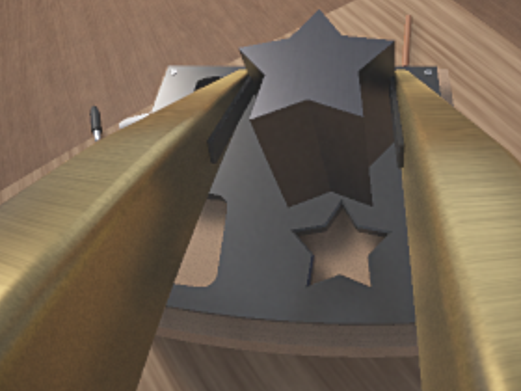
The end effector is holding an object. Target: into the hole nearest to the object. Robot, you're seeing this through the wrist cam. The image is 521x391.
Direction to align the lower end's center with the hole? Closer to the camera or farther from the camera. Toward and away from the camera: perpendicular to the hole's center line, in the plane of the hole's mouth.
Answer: Closer

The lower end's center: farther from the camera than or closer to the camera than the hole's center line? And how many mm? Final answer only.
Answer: Farther, 9.0 mm

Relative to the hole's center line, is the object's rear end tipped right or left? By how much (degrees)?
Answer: Left, 3 degrees

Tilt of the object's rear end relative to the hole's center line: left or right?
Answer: Left

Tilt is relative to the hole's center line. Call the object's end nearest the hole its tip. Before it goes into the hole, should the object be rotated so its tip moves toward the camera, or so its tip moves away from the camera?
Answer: It should be rotated so its tip moves away from the camera.

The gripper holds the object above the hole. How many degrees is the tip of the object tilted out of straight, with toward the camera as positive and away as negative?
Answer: +3°

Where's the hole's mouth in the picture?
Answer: (340, 247)

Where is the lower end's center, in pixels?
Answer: (332, 159)

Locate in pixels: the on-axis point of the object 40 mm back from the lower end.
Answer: (314, 73)

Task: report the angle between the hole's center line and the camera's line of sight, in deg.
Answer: 19 degrees

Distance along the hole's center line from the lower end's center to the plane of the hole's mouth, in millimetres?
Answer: Can't tell exactly at this size: roughly 49 to 70 mm. A closer look would help.

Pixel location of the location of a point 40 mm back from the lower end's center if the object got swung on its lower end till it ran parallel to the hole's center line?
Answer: (323, 78)

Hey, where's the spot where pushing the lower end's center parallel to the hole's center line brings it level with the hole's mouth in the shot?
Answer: (342, 228)

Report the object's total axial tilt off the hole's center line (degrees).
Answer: 4 degrees
